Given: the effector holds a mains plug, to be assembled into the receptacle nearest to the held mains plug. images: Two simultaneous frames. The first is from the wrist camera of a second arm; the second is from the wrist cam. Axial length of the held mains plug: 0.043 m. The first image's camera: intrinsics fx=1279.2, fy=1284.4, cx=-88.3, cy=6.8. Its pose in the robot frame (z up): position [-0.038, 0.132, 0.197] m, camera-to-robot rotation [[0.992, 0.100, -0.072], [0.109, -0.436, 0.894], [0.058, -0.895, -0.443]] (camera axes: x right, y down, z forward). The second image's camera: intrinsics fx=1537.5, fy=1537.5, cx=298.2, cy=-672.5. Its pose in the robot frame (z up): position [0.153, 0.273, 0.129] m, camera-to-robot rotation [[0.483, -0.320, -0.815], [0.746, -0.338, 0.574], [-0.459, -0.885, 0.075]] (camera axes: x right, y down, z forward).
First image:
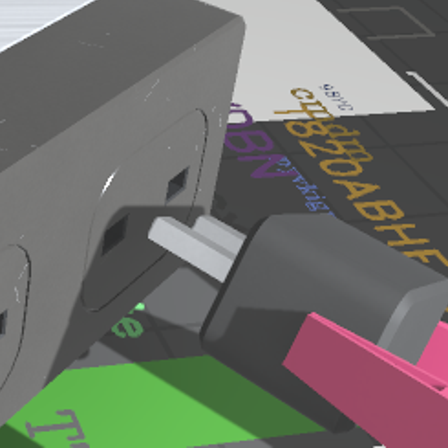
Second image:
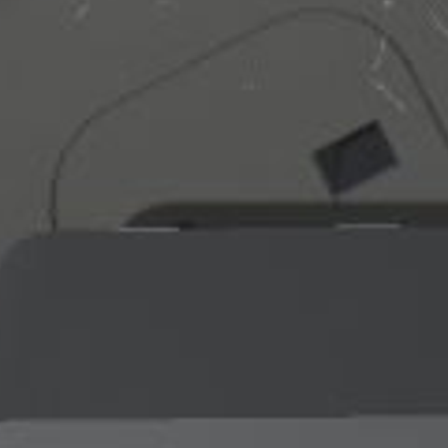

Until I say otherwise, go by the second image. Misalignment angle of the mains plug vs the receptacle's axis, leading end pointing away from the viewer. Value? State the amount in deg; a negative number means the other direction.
-5

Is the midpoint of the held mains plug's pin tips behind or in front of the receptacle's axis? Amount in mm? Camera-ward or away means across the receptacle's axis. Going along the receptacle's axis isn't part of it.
0 mm

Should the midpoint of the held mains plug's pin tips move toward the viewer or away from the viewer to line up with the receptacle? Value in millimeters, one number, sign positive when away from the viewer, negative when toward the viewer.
0

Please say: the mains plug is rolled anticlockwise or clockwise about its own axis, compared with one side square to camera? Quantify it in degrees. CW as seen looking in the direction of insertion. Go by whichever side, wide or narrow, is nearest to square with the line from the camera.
anticlockwise, 1°

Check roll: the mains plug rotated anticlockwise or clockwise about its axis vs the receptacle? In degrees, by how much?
clockwise, 27°

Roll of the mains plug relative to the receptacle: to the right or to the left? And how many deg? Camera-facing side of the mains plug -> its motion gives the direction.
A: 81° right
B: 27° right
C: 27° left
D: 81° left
B

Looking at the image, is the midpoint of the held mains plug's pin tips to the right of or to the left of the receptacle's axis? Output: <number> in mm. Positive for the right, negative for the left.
0

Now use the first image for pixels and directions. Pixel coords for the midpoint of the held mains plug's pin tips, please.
x=178, y=224

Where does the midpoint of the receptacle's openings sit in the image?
x=147, y=209

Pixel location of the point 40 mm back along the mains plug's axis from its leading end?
x=386, y=345

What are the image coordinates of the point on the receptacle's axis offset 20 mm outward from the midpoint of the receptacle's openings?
x=245, y=256

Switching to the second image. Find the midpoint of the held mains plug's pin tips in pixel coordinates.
x=257, y=243

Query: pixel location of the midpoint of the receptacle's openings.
x=262, y=210

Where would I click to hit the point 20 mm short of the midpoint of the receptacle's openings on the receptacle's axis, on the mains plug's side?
x=252, y=319

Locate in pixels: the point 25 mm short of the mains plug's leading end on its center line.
x=254, y=424

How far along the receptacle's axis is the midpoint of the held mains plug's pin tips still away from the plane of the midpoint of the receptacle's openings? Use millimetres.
7 mm

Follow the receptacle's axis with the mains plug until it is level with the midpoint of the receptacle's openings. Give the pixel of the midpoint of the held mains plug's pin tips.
x=260, y=210

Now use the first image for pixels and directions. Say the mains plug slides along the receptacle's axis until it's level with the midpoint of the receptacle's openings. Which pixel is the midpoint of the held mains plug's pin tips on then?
x=146, y=209
